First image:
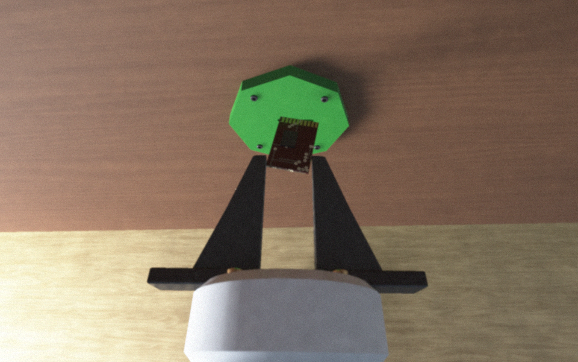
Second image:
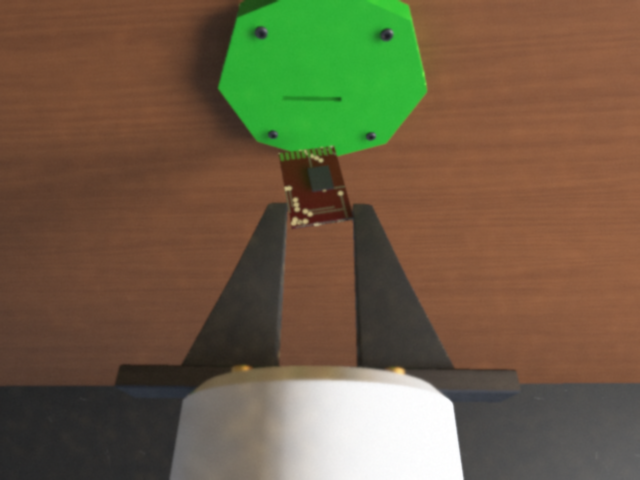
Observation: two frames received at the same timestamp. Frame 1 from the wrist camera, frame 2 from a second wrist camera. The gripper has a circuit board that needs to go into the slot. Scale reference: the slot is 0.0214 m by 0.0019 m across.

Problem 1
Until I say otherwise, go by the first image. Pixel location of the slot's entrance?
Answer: [295, 120]
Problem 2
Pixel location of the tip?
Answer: [299, 120]
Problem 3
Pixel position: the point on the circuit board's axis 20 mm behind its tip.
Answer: [292, 149]
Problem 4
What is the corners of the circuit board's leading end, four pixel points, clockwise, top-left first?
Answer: [280, 115], [319, 122], [318, 124], [280, 118]
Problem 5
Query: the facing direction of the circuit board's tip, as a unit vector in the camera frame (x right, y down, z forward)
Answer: [0.21, -0.84, 0.51]
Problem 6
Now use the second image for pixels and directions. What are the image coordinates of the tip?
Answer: [306, 150]
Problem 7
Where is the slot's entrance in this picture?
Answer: [311, 98]
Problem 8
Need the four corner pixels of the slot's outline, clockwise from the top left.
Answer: [281, 96], [341, 97], [341, 101], [282, 100]
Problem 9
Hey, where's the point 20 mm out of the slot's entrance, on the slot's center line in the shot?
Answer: [310, 139]
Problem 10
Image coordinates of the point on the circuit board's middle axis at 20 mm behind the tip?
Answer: [316, 193]
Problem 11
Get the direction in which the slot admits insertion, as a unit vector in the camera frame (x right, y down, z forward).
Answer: [0.01, -0.86, 0.51]
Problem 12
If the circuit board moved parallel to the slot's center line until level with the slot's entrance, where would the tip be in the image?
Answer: [307, 126]
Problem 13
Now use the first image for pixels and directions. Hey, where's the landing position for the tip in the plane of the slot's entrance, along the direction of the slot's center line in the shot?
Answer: [299, 103]
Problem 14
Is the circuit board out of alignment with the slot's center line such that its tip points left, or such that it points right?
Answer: right
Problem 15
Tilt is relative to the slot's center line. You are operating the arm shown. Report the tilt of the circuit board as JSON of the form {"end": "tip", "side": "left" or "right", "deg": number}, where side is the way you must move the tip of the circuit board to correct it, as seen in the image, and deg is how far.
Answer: {"end": "tip", "side": "left", "deg": 11}
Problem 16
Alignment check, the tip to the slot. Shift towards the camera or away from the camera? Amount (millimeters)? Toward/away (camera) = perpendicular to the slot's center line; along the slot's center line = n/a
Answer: 13.6 mm away
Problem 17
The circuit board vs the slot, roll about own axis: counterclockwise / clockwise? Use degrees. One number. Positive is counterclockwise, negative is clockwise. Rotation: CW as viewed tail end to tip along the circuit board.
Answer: 0
